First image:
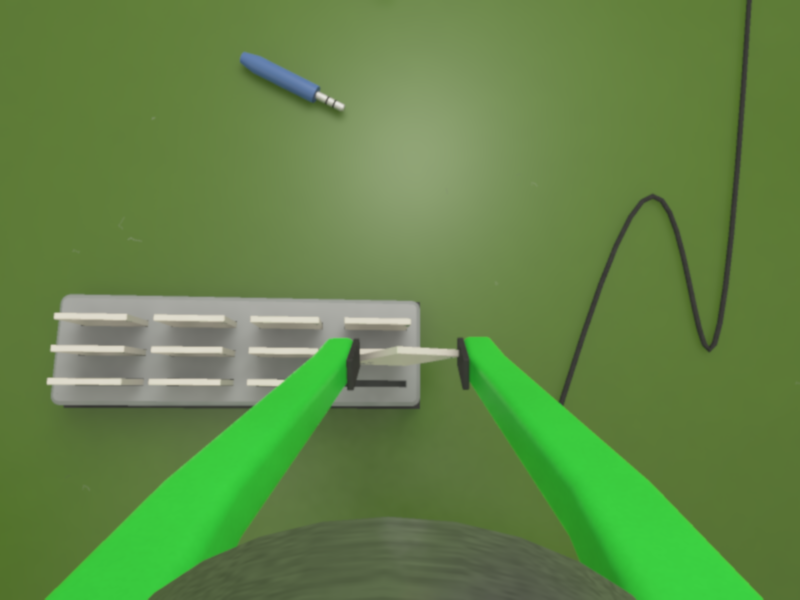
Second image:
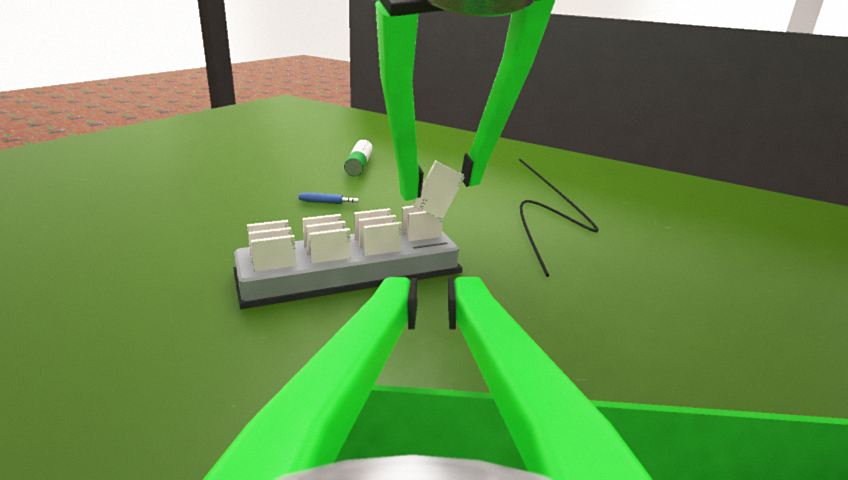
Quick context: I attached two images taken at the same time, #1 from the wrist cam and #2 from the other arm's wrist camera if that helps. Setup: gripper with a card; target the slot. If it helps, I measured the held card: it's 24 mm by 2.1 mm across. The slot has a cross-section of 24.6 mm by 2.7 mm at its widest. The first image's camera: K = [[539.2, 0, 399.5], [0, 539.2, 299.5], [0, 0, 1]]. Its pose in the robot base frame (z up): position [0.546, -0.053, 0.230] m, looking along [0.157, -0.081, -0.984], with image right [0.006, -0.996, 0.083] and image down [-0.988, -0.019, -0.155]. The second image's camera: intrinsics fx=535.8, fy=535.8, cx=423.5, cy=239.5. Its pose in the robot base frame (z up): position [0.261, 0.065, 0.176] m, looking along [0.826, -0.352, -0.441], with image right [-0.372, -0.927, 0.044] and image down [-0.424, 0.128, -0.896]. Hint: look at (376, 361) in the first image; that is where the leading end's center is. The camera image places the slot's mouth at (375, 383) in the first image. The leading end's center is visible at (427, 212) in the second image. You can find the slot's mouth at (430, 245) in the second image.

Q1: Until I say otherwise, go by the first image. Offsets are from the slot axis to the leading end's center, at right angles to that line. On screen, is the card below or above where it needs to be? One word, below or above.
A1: above

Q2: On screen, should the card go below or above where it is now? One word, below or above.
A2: below

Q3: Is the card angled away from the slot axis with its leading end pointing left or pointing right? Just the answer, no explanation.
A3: left

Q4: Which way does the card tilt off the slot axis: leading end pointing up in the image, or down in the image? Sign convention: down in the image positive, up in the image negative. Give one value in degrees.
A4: 4

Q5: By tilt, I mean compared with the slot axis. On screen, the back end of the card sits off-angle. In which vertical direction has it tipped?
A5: Up

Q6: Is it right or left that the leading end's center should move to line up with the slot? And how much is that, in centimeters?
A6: right, 0.03 cm

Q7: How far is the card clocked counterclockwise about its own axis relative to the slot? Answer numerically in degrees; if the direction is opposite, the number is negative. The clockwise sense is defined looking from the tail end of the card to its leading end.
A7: 1
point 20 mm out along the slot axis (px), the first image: (377, 383)
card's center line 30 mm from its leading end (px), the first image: (426, 352)
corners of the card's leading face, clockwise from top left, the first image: (346, 357), (404, 360), (405, 365), (346, 363)
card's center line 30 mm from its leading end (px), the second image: (448, 171)
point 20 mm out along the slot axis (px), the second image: (432, 217)
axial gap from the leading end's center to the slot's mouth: 2.03 cm
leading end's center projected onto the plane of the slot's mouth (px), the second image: (426, 240)
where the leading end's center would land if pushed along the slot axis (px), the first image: (374, 364)

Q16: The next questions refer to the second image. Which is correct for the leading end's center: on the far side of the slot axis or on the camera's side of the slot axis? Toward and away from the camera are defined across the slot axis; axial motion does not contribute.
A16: far side

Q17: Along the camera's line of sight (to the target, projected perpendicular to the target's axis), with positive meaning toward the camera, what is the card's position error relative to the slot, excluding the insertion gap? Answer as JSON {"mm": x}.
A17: {"mm": -6.7}
